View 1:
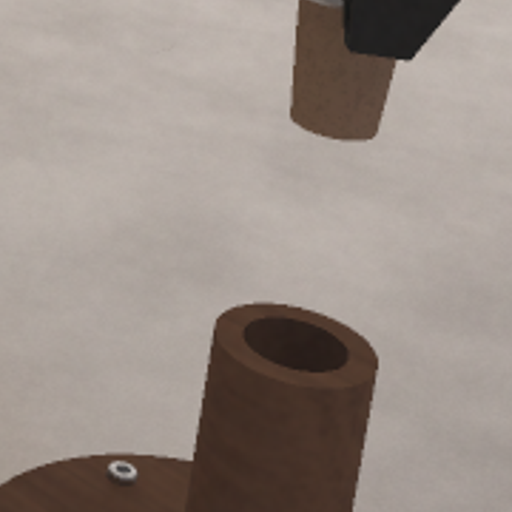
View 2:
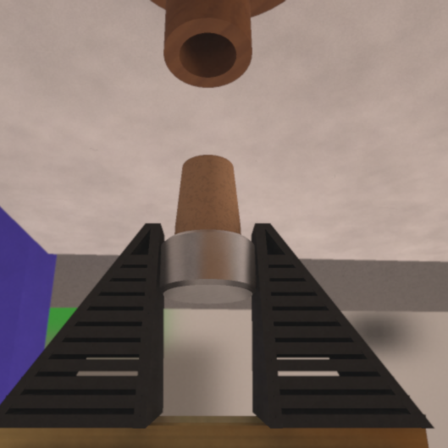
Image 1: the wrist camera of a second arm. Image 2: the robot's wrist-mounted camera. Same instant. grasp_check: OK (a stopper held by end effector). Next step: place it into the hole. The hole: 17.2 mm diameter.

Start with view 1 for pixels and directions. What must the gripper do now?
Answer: It's lined up and straight, so push it straight in.
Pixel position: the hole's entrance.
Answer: [295, 344]
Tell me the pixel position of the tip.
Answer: [333, 123]
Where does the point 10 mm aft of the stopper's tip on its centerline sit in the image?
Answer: [343, 64]
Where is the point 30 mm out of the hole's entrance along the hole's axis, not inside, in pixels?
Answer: [324, 171]
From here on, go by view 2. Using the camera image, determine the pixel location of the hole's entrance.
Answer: [207, 56]
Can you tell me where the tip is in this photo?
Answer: [207, 168]
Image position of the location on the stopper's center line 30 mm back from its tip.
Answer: [207, 276]
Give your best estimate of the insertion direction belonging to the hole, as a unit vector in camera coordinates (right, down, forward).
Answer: [0.00, -0.94, 0.33]
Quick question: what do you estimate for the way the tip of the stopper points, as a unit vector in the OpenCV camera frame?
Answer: [0.00, -0.94, 0.33]
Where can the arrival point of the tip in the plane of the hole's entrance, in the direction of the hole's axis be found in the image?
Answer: [207, 56]
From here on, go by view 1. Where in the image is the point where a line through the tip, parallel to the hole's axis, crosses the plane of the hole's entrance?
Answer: [296, 344]
